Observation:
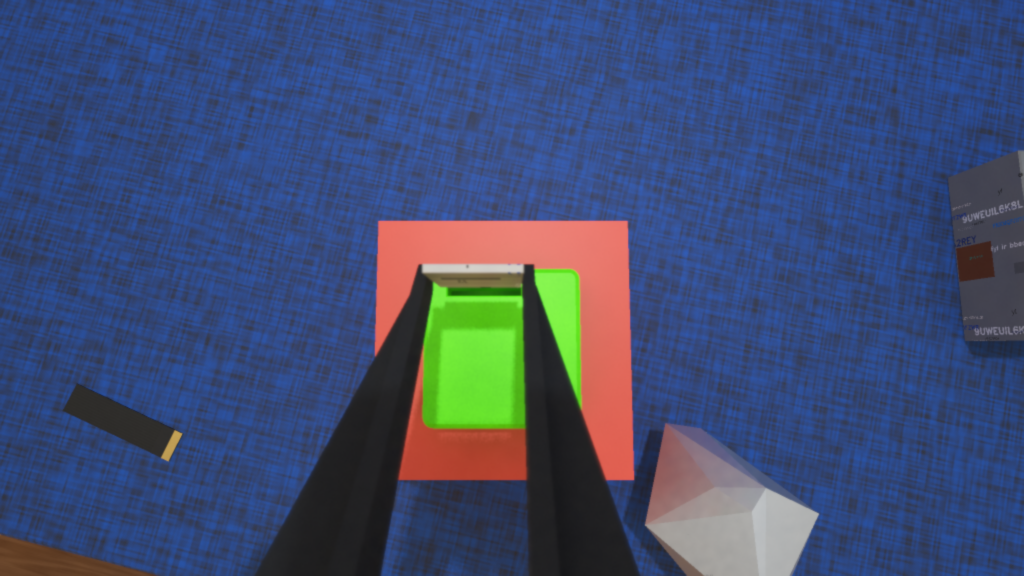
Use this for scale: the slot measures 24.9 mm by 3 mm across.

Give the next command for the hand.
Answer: It's lined up and straight, so slide it straight in.

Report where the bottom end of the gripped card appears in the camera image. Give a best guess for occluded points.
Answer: [480, 284]

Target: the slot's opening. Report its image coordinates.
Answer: [484, 291]

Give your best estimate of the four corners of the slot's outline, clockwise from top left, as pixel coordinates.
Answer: [447, 286], [521, 286], [521, 295], [447, 295]

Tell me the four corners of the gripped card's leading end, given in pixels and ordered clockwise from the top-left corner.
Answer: [440, 280], [521, 280], [521, 287], [440, 287]

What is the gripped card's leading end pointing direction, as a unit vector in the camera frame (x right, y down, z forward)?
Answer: [0.00, 0.11, 0.99]

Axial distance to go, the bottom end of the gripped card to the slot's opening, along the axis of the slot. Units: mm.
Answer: Can't tell exactly from nearly end-on: probably 17 to 36 mm. A look from the side would help.

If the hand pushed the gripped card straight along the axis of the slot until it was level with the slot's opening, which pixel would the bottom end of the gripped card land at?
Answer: [484, 291]
